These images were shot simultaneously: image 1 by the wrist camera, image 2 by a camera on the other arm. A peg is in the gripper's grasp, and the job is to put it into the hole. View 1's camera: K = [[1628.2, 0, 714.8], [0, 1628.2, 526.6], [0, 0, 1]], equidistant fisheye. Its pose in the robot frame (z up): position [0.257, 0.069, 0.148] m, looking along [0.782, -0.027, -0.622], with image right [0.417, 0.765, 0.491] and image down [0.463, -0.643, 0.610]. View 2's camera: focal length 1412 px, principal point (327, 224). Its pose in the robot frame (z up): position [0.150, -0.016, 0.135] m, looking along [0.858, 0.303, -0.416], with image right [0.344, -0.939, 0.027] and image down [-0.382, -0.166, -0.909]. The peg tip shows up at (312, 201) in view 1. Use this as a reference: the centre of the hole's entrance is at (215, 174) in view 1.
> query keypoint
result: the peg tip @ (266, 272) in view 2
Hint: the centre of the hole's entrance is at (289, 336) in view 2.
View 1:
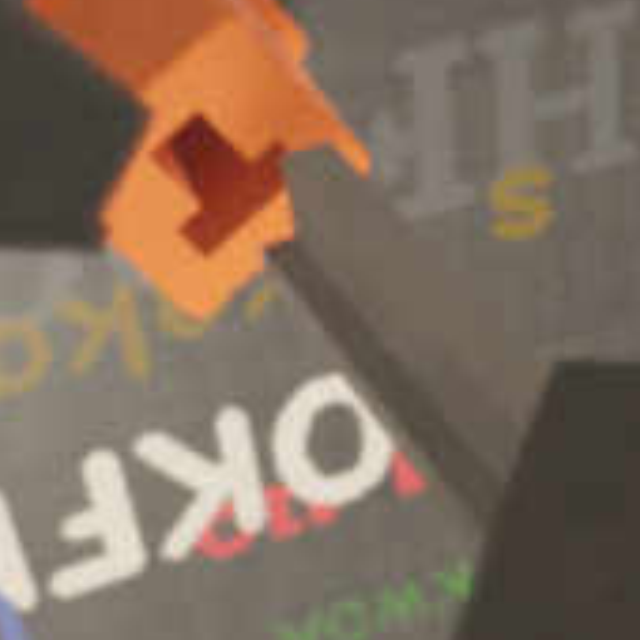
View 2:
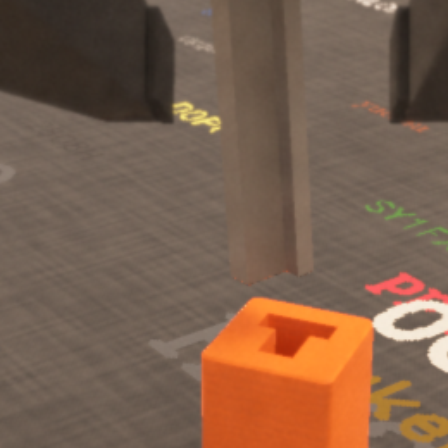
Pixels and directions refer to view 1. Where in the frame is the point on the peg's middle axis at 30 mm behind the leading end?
(473, 386)
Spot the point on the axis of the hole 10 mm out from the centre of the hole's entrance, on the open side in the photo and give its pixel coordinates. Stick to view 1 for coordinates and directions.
(247, 230)
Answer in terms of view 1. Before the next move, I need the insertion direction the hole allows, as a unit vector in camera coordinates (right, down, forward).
[-0.49, -0.61, 0.62]
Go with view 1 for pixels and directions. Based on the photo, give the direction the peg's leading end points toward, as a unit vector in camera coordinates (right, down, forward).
[-0.55, -0.56, 0.62]
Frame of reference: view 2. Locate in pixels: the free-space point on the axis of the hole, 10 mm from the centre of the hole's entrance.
(290, 278)
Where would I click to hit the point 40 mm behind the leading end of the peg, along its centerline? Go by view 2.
(250, 20)
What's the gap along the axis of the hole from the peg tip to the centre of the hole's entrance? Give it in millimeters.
9 mm
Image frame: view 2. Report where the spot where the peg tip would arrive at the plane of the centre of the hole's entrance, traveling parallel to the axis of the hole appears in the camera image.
(265, 321)
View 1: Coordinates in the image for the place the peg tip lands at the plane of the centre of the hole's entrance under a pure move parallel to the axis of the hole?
(281, 155)
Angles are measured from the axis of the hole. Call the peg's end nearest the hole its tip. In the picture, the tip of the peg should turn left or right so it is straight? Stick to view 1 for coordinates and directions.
right
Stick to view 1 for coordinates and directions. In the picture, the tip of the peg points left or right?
left
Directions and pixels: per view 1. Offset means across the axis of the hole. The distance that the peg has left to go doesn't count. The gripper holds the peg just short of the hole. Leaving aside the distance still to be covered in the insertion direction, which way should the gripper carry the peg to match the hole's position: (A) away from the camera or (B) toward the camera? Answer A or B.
B
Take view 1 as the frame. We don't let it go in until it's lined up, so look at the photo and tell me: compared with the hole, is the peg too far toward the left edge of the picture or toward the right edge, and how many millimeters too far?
Toward the right edge, 6 mm
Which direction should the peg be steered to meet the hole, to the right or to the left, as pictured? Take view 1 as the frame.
It should be steered to the left.
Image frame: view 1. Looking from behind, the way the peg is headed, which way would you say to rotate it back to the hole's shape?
Counterclockwise.
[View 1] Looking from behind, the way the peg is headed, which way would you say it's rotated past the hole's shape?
Clockwise.
